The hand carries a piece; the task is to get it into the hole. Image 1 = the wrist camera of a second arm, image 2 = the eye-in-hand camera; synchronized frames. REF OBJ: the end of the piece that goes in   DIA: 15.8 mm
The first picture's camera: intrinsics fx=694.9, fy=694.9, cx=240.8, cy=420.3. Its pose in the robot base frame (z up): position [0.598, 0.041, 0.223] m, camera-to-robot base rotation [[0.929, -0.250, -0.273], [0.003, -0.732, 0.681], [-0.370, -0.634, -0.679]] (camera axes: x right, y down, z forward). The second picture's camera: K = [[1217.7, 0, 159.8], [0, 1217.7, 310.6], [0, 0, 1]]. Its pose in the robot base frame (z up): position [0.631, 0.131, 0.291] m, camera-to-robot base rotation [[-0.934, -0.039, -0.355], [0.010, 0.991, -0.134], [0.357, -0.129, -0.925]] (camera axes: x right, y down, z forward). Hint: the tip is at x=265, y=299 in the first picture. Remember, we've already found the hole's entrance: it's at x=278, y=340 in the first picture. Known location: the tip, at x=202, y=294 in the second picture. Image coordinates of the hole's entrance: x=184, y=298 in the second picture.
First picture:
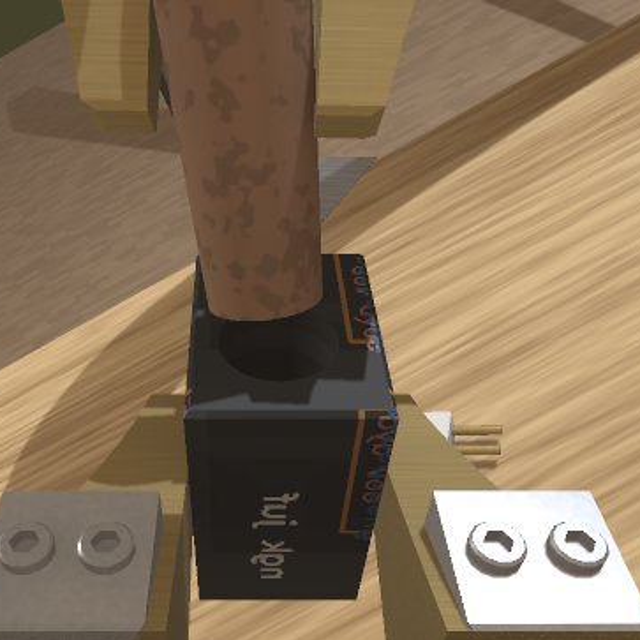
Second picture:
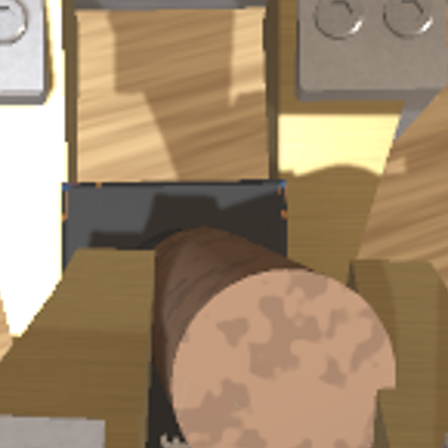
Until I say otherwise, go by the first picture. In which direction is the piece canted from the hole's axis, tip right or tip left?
Right
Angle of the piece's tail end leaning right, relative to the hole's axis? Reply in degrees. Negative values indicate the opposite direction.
-7.7
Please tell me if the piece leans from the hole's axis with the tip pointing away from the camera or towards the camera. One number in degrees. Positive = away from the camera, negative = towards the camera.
-16.2
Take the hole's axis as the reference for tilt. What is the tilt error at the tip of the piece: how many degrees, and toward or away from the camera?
16.2° toward the camera
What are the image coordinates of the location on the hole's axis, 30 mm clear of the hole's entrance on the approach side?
x=289, y=109
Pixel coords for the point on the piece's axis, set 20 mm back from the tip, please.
x=246, y=129
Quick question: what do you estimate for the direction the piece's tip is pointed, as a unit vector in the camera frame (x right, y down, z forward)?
[0.12, 0.86, 0.49]
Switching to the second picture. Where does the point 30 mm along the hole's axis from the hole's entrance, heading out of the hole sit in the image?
x=186, y=254
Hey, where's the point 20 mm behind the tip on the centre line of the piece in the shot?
x=233, y=328
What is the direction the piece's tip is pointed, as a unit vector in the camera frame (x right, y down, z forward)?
[-0.11, -0.17, 0.98]
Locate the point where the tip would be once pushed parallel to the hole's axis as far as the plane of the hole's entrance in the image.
x=201, y=302
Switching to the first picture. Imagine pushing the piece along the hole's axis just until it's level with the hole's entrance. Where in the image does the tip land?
x=264, y=338
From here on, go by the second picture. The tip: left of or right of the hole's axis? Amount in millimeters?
1.8 mm right
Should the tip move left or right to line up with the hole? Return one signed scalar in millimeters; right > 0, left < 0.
-1.8
